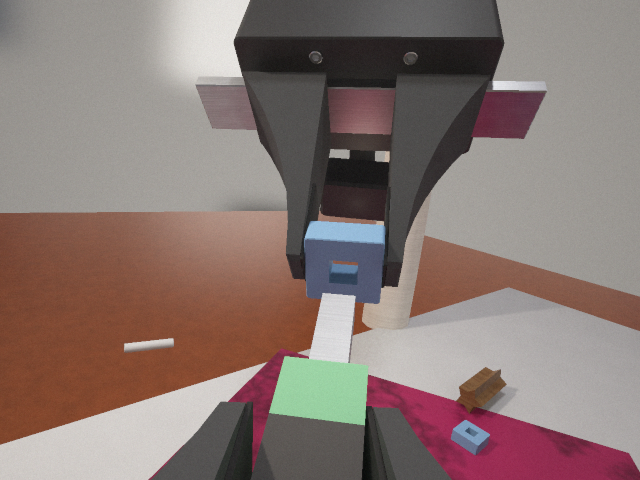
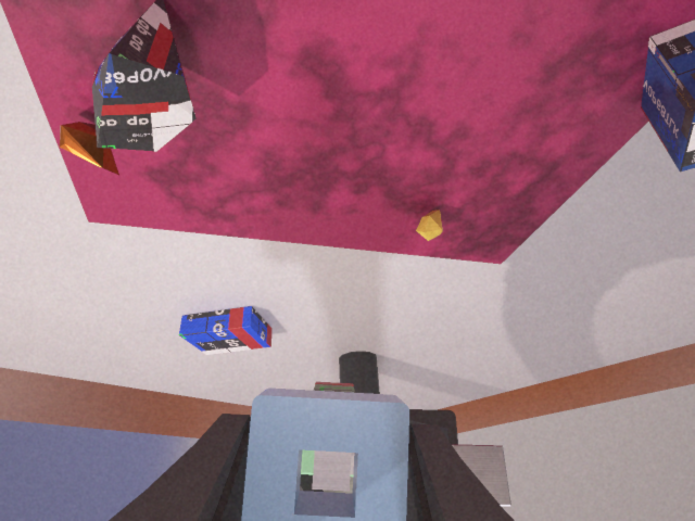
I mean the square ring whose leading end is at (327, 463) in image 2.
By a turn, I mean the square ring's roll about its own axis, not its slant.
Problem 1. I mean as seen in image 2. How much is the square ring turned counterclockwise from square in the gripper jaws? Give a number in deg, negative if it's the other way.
0

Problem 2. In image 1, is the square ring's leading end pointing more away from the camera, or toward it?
Toward
